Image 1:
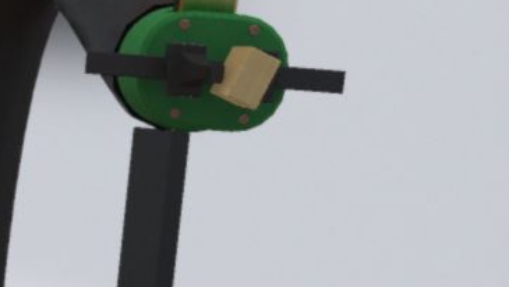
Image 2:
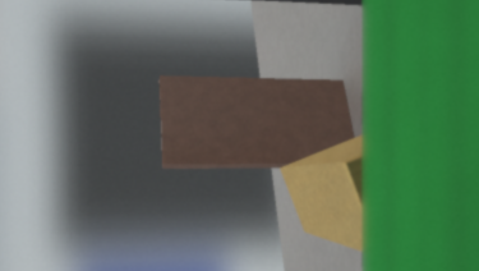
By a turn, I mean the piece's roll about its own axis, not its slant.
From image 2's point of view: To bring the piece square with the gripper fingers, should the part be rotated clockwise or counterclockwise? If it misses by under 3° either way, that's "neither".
clockwise
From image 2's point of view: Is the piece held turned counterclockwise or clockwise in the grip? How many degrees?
22° counterclockwise
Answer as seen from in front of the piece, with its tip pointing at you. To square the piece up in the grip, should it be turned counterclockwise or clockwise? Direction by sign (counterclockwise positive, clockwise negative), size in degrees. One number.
22
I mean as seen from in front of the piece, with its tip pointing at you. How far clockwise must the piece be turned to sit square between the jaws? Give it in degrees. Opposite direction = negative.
-22
